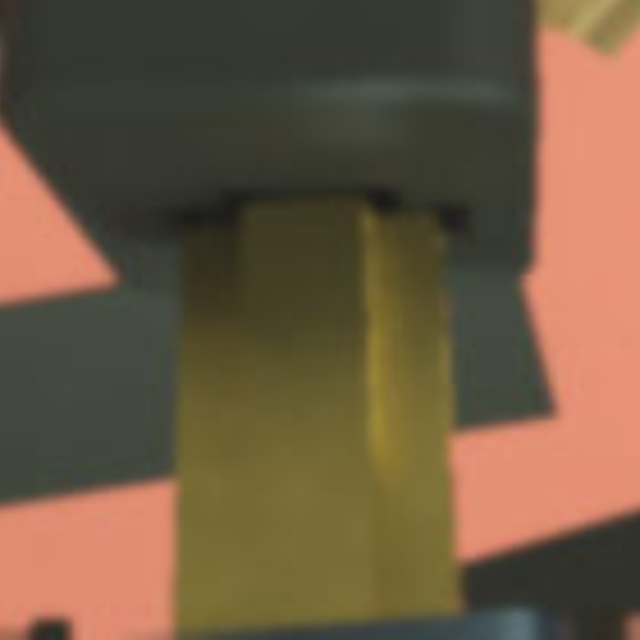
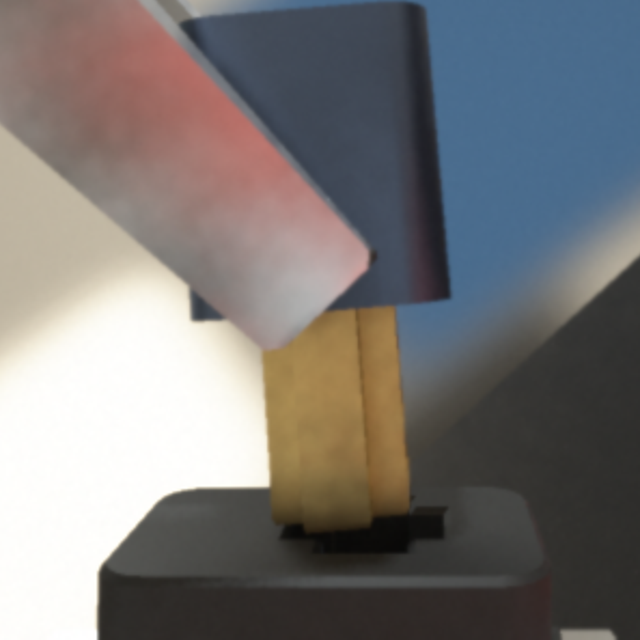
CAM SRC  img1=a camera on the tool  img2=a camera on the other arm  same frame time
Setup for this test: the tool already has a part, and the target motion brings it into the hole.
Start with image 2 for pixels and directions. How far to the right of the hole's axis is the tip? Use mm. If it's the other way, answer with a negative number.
-2.4
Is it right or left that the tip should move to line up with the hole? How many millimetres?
Right, 2.4 mm
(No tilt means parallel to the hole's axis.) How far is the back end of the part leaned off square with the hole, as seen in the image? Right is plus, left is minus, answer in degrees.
-5°
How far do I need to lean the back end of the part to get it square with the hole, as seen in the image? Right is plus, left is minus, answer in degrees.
5°
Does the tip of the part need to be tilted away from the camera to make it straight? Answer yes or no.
yes
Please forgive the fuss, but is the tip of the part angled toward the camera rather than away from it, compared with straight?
Yes
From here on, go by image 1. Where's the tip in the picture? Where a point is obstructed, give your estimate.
(315, 238)
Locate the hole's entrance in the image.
(321, 228)
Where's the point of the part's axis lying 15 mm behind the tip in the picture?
(319, 552)
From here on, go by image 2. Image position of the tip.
(344, 511)
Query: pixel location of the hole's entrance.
(368, 522)
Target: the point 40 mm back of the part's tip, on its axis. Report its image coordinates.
(315, 109)
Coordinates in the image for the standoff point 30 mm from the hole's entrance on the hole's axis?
(369, 214)
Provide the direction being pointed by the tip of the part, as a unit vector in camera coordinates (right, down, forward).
[0.08, 0.99, -0.13]
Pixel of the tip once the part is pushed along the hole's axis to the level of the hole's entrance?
(343, 522)
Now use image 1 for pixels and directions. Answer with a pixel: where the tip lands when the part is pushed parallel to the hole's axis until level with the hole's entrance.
(316, 217)
